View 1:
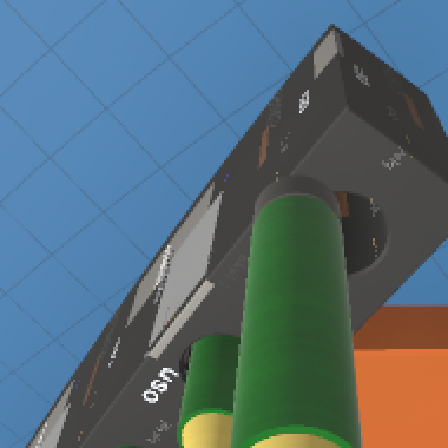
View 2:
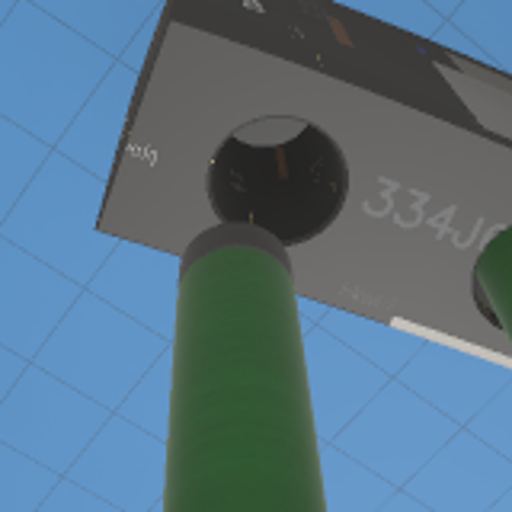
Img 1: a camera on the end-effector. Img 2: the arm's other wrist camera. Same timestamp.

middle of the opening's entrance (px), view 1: (340, 236)
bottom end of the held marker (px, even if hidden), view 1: (297, 211)
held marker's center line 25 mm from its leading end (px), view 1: (296, 285)
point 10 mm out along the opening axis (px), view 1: (343, 262)
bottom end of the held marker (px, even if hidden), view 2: (235, 271)
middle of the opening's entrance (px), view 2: (277, 182)
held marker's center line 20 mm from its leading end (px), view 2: (238, 343)
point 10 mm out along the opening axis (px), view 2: (282, 209)
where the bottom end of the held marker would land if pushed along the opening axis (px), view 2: (234, 251)
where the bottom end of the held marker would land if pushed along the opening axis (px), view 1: (297, 196)

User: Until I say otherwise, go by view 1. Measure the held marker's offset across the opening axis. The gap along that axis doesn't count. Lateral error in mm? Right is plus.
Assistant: -7.7 mm

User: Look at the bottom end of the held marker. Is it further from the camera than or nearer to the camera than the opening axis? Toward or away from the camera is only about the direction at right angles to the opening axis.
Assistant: nearer

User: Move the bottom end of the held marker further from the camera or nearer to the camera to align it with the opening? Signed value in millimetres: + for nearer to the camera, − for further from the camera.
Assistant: -8.9

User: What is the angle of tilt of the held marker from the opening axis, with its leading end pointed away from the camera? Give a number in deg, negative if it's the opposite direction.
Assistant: 0

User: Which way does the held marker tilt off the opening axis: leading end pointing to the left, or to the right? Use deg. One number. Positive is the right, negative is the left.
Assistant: 0

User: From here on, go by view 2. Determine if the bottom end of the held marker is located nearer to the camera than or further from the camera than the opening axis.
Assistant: further

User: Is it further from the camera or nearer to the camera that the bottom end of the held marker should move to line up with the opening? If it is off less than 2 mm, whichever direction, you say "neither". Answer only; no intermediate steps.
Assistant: nearer
